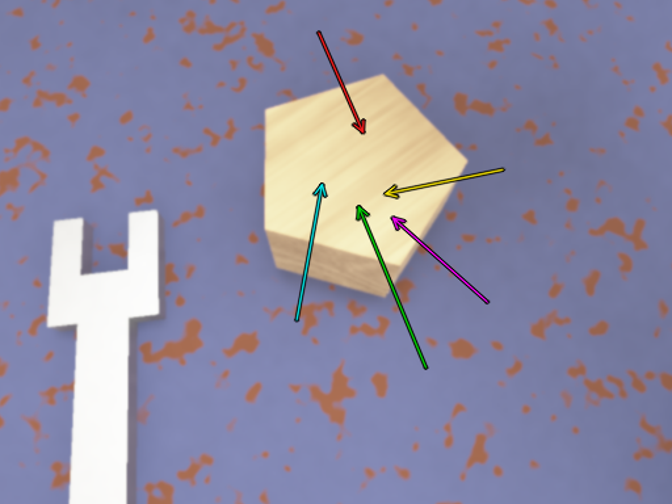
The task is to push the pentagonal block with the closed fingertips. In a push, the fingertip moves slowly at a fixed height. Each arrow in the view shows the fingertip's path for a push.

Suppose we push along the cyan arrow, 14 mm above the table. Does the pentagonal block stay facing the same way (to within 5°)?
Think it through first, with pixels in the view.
The push goes from (296, 320) to (322, 184).
In the view, it goes mostly up.
The center of mass is at (353, 191). Projected to the push's height, it's at (352, 199).
The push's line passes left of the center of mass.
Pushing up, left of the center of mass, turns it clockwise.
Answer: No
